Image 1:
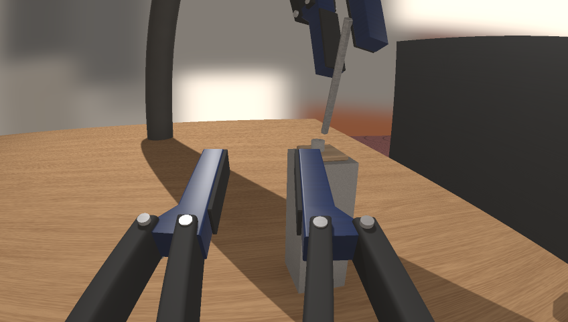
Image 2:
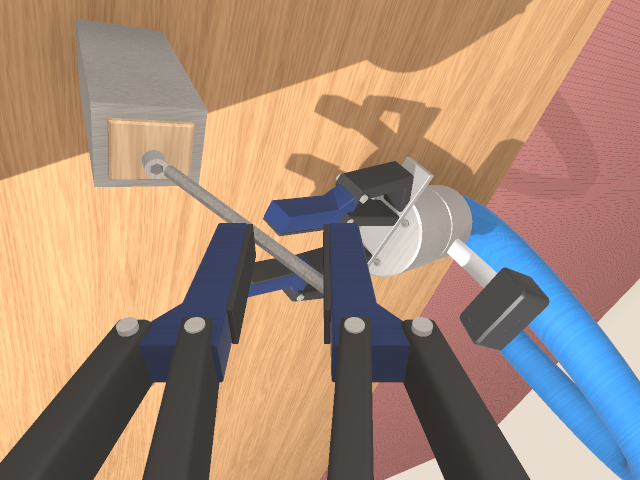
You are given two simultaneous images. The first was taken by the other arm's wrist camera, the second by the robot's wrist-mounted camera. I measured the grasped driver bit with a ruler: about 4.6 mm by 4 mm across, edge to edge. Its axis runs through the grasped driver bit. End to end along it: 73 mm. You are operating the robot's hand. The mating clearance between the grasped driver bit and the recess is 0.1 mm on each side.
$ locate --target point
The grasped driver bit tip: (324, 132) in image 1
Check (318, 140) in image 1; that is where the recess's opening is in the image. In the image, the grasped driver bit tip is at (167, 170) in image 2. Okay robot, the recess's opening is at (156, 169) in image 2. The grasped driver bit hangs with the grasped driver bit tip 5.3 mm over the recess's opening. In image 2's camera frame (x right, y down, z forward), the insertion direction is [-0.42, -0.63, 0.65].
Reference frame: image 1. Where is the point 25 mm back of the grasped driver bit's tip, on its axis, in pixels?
(331, 98)

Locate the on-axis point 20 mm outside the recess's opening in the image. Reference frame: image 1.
(319, 107)

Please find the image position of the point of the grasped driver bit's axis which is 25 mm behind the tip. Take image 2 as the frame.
(218, 207)

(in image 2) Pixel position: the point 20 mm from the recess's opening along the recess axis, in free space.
(167, 200)

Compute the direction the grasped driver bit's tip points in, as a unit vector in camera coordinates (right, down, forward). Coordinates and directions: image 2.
[-0.78, -0.55, 0.29]

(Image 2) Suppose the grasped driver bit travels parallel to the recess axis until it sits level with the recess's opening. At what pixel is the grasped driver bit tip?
(165, 162)

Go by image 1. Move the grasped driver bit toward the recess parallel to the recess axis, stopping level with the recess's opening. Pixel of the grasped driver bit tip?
(323, 140)

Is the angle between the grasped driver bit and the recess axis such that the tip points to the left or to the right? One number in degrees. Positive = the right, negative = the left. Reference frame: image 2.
-27

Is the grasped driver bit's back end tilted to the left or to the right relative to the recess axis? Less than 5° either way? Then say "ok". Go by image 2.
right

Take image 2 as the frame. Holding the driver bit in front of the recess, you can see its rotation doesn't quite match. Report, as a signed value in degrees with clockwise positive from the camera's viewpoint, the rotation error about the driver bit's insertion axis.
-15 degrees

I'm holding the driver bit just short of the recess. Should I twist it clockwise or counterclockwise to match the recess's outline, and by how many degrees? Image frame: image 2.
Clockwise, 15 degrees.

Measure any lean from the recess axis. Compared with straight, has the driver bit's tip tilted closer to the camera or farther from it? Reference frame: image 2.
Closer to the camera.

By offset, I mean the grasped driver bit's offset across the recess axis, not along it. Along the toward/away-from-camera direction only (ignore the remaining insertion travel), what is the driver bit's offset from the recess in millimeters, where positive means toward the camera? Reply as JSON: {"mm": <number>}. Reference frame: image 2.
{"mm": 1.8}

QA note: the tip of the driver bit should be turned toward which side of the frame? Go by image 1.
Right

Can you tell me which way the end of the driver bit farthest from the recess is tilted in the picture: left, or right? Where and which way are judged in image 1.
Right
